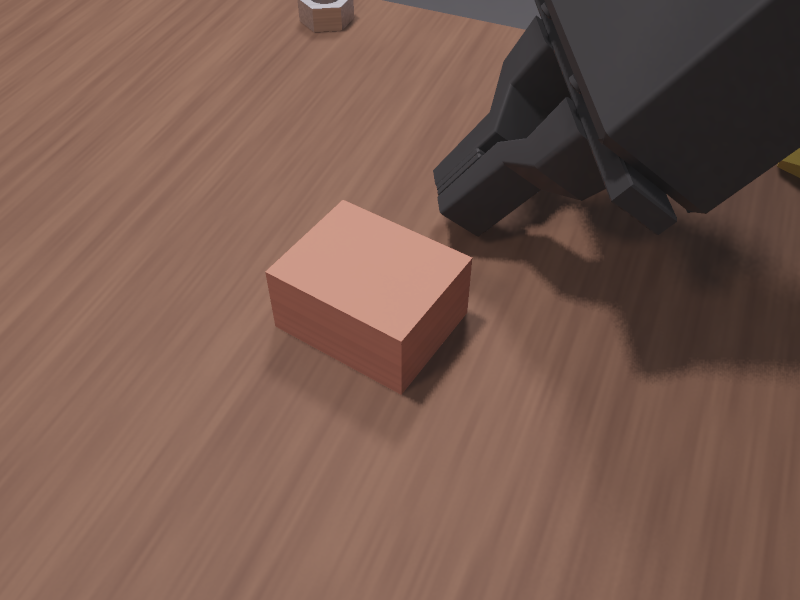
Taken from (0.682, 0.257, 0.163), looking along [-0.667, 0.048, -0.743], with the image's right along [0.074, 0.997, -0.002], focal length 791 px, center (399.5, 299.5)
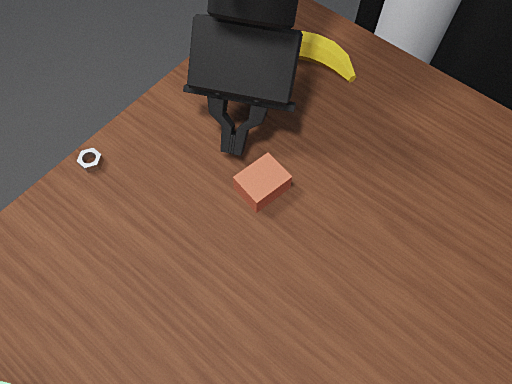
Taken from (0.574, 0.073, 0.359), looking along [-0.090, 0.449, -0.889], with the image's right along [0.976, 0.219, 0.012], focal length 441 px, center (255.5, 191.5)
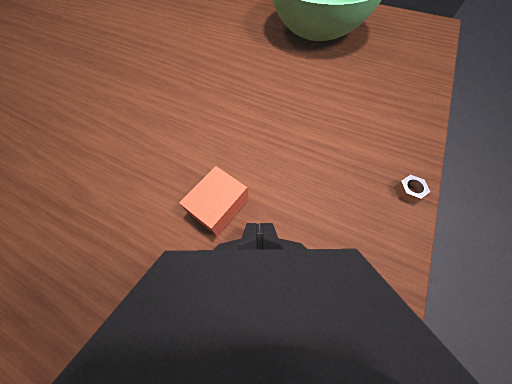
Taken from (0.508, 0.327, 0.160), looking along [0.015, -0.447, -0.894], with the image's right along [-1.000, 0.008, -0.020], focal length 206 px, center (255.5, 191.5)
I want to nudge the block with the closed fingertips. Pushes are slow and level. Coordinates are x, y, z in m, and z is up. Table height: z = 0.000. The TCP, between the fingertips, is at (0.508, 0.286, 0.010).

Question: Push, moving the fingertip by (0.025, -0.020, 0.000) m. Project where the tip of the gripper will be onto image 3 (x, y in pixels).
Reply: (227, 208)

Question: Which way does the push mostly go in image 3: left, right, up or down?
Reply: left

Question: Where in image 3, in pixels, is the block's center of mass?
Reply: (216, 200)

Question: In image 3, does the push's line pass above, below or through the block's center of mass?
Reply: Through it

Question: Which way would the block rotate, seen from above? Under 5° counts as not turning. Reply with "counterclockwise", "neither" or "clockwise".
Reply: neither

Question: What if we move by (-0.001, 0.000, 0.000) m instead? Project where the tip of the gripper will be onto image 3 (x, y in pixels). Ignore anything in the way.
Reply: (261, 232)
